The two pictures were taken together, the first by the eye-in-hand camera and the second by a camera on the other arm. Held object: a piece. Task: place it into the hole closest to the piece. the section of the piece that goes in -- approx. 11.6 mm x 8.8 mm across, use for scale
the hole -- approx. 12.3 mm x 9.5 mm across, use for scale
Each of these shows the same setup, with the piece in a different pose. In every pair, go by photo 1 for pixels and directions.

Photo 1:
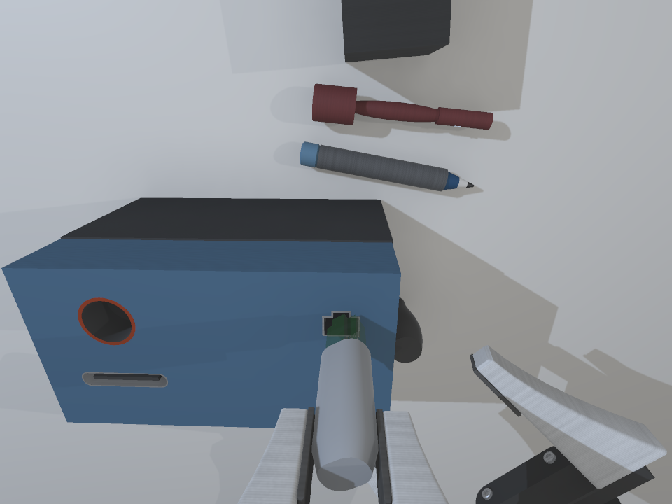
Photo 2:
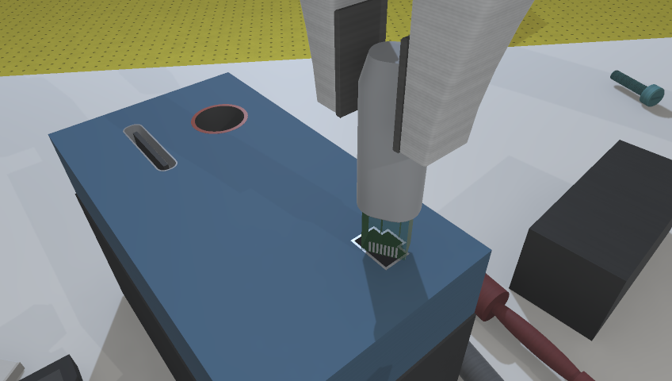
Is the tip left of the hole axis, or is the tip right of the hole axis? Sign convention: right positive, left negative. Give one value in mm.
1.8
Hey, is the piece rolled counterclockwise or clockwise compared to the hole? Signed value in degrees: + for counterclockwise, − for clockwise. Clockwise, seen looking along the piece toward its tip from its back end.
30.8
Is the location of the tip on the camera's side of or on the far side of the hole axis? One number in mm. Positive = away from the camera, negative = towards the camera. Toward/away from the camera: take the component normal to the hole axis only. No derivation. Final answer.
-0.5
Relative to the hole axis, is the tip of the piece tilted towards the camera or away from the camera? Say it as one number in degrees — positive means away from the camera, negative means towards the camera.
0.0
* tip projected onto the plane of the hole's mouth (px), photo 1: (346, 325)
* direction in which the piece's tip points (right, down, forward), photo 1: [0.03, -0.40, 0.91]

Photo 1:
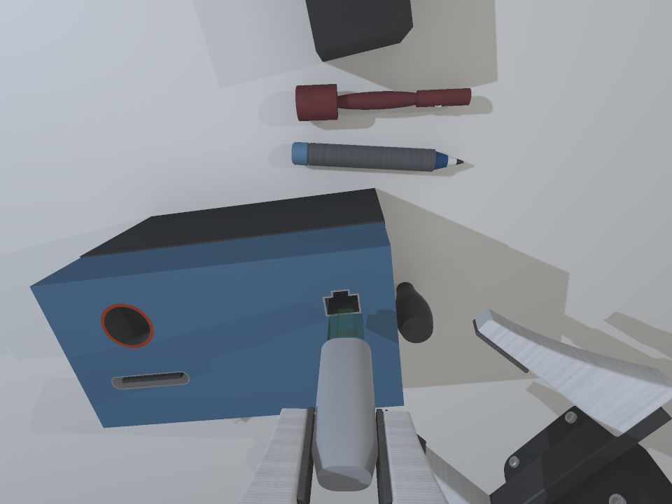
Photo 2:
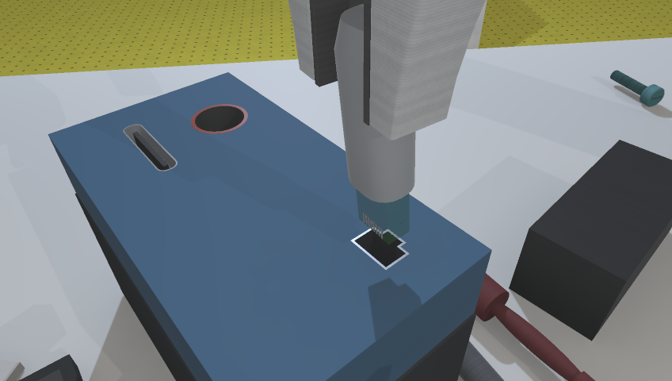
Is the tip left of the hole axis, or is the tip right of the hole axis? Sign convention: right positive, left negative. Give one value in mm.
1.7
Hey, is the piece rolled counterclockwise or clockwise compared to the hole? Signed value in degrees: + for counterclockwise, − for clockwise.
-4.3
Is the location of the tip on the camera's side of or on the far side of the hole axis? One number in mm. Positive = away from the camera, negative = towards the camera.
0.5
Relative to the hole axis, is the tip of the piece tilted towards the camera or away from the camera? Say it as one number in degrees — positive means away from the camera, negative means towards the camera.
-5.8
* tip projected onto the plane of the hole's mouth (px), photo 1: (346, 306)
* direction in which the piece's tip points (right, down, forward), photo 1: [0.03, -0.47, 0.88]

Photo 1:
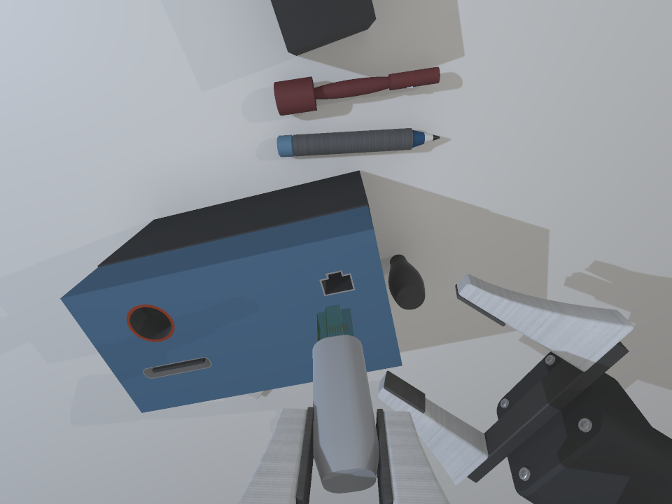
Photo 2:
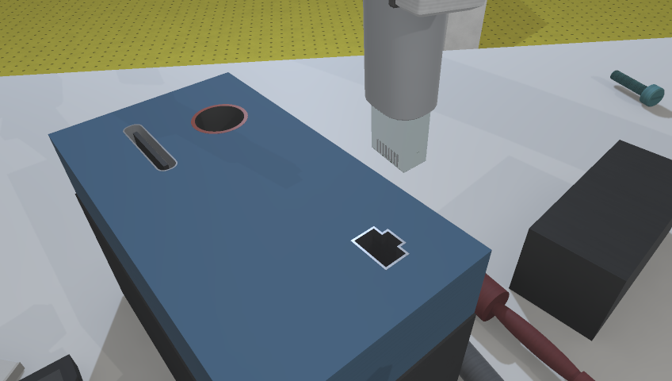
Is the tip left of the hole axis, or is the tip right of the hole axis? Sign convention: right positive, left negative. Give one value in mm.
-1.2
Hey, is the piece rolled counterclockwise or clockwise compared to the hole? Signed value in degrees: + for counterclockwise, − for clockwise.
-5.1
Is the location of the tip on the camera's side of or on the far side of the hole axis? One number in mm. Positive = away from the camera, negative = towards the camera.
-4.3
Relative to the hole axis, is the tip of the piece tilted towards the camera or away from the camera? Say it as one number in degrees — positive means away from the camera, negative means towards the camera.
-4.2
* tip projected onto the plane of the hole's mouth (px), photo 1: (334, 276)
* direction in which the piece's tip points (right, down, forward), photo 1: [-0.06, -0.51, 0.86]

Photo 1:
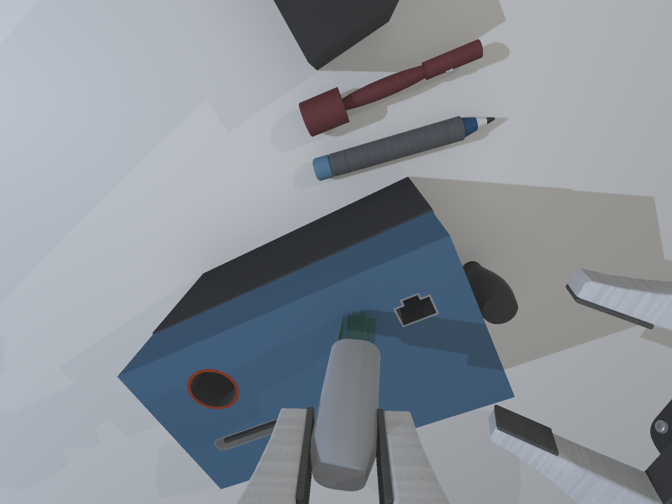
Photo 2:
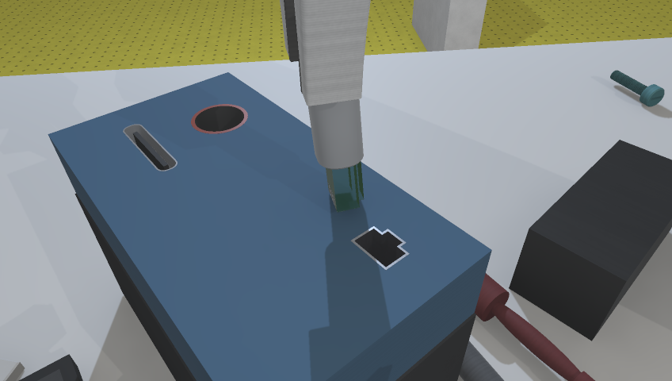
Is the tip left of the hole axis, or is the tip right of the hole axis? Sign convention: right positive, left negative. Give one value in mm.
-20.2
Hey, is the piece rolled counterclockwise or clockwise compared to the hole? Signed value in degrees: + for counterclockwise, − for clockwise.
-26.5
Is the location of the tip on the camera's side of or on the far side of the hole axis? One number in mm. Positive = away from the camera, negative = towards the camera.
1.0
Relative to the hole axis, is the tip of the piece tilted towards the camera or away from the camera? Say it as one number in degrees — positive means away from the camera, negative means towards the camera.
-2.1
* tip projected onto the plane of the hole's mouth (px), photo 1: (359, 322)
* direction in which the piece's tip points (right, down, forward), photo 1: [0.14, -0.44, 0.89]

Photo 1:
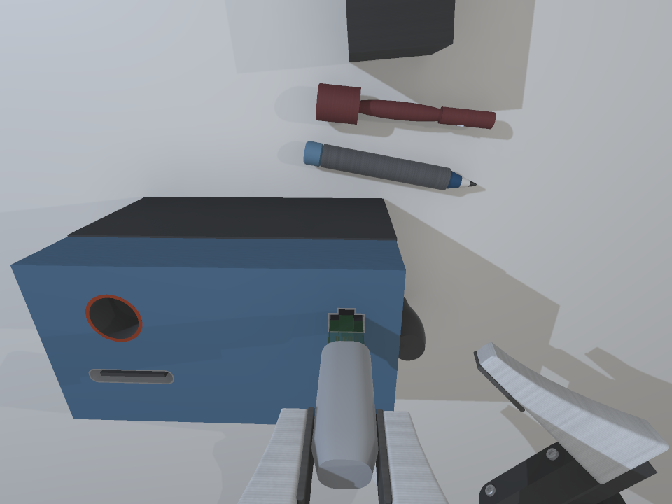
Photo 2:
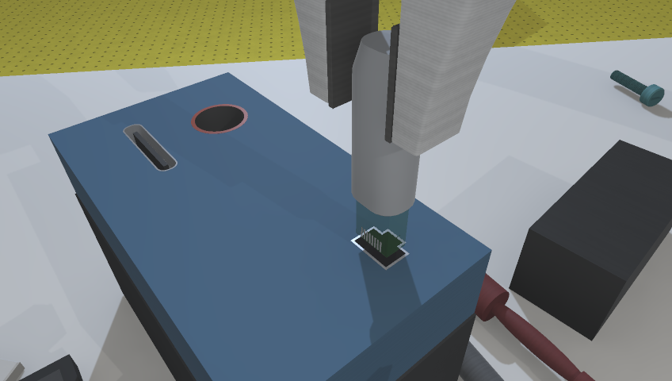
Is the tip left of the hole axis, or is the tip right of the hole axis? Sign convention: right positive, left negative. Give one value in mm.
0.0
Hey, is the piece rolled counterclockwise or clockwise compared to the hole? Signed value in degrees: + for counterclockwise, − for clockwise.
0.0
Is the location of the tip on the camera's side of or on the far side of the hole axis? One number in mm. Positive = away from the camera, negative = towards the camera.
0.0
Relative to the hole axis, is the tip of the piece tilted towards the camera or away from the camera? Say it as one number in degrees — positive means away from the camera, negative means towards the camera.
0.0
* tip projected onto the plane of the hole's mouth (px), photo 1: (346, 323)
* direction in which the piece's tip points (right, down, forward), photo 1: [0.03, -0.40, 0.92]
